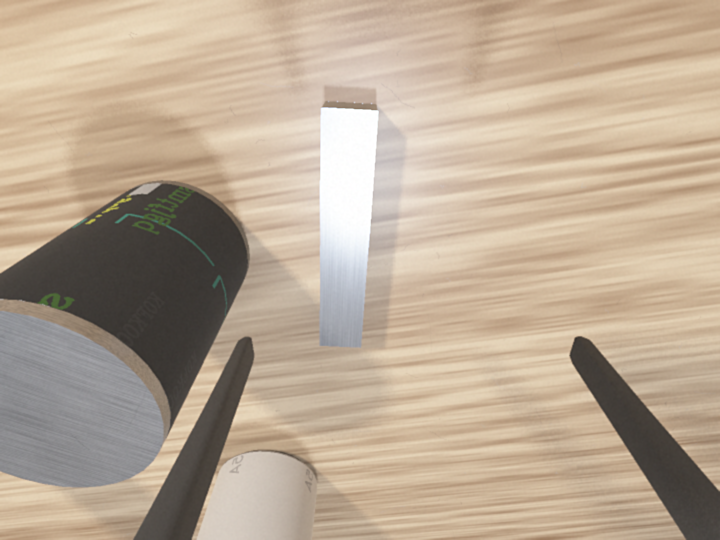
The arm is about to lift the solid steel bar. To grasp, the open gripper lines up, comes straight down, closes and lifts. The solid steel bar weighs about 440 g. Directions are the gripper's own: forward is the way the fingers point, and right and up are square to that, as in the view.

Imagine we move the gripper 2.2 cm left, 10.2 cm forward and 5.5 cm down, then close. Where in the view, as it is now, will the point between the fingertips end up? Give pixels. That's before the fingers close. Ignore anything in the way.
(340, 299)

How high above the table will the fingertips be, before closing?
2.5 cm

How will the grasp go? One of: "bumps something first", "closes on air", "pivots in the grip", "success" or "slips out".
closes on air

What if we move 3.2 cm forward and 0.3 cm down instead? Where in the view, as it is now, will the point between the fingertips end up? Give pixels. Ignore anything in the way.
(400, 282)

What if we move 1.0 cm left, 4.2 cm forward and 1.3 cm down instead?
(364, 293)

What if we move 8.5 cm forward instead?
(390, 206)

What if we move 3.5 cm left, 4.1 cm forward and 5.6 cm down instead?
(296, 393)
